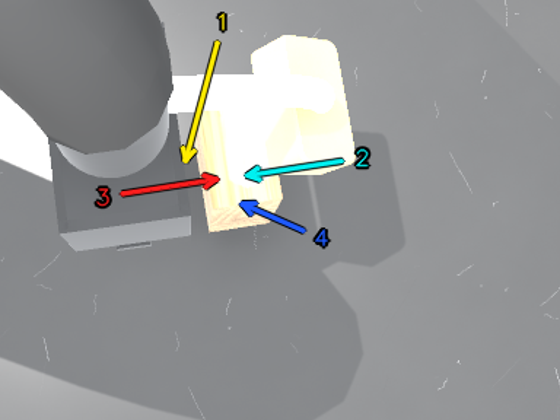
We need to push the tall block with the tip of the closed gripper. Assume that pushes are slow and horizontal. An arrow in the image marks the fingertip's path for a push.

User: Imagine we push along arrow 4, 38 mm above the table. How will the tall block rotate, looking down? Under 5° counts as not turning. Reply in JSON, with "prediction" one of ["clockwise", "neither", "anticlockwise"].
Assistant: {"prediction": "clockwise"}

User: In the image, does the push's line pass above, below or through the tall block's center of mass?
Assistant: Below it

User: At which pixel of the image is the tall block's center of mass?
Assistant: [234, 166]

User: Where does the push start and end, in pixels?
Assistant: From [303, 230] to [242, 204]
